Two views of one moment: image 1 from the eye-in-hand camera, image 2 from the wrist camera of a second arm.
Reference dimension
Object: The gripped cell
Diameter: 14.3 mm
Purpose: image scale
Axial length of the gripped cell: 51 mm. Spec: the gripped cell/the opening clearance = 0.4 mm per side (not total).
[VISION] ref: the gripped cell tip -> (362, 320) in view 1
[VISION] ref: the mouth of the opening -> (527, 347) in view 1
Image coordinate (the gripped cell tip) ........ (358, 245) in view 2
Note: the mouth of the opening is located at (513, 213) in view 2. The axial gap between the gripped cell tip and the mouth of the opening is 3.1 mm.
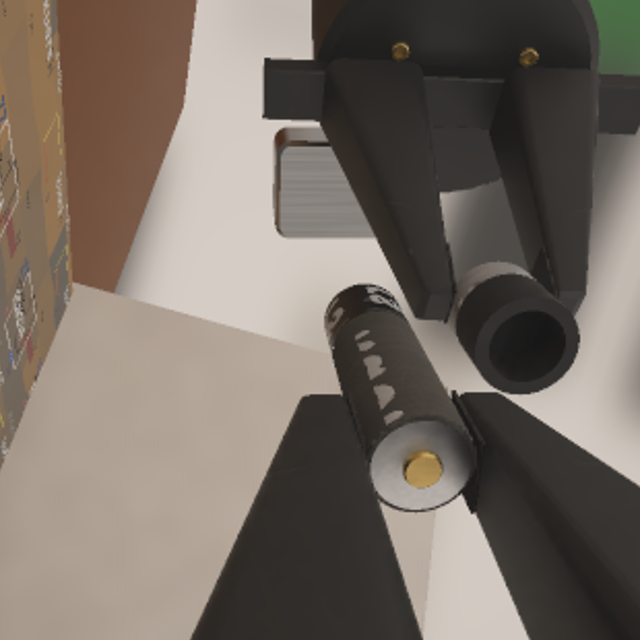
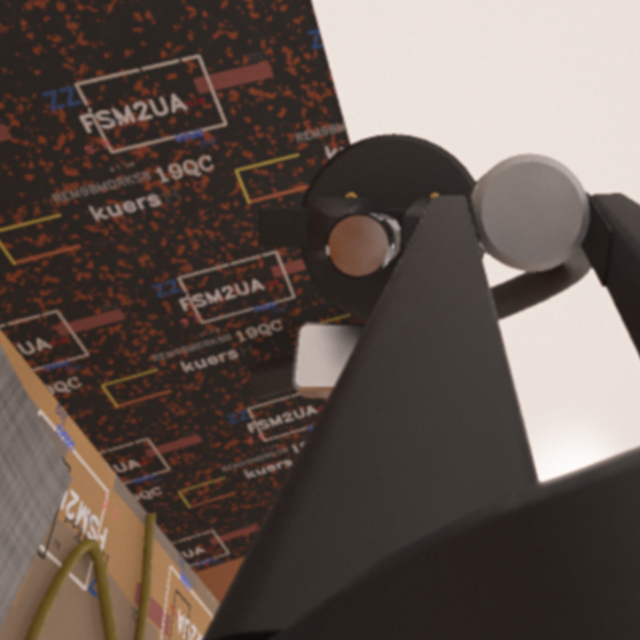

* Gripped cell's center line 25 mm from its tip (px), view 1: (386, 379)
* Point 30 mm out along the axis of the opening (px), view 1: (591, 422)
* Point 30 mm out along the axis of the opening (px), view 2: (497, 214)
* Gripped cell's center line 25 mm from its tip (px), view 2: (370, 241)
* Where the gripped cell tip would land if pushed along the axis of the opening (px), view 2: (356, 246)
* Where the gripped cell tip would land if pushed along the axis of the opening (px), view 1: (360, 314)
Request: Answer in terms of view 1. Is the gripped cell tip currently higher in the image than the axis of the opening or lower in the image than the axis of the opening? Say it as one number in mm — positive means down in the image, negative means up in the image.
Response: -7.7
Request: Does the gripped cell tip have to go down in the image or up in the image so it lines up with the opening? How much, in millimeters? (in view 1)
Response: 7.7 mm down
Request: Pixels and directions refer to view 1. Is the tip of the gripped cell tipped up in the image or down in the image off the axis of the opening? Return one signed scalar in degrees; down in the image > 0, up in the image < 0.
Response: 0
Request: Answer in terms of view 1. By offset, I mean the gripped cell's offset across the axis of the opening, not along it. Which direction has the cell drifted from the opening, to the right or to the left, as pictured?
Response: It has drifted to the left.
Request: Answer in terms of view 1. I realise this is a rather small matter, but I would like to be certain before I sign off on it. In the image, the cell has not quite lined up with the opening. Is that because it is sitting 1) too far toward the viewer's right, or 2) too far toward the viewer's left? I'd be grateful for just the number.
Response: 2
